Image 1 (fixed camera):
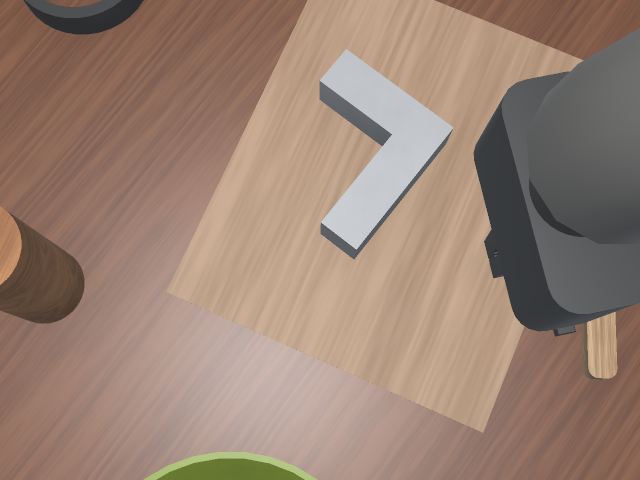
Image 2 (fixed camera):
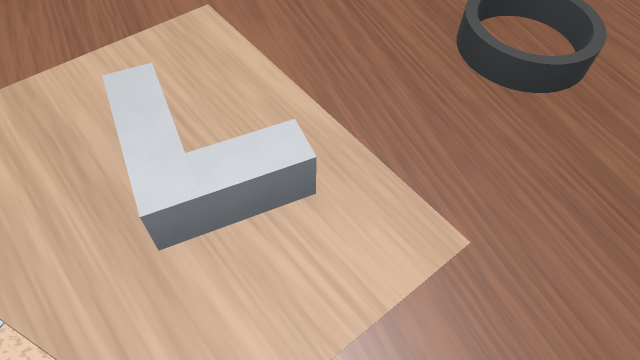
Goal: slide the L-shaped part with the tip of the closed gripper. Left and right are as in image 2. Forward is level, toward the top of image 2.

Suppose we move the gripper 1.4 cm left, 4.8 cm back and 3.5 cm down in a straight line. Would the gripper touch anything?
No.
